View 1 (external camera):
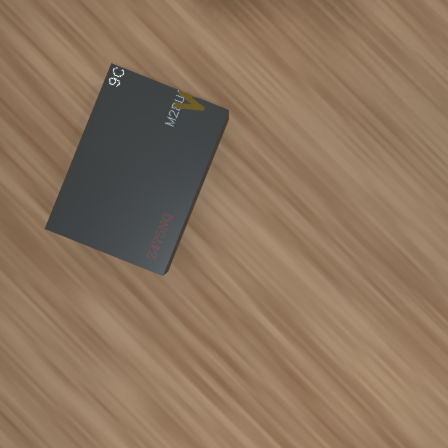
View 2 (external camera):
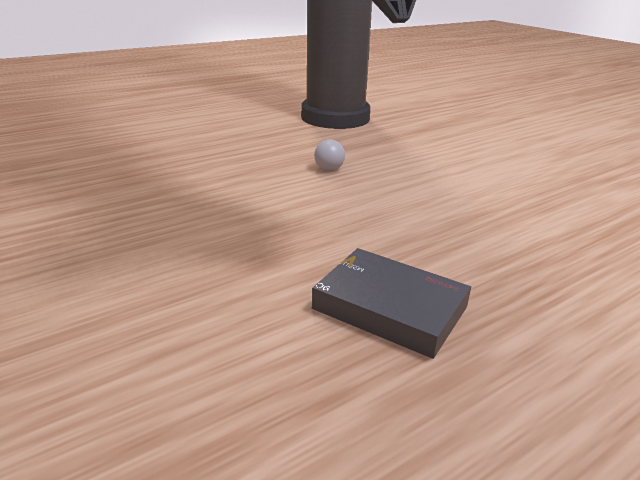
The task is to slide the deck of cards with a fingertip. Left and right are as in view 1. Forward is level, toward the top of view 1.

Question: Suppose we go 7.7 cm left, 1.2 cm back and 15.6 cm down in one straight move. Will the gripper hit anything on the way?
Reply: Yes
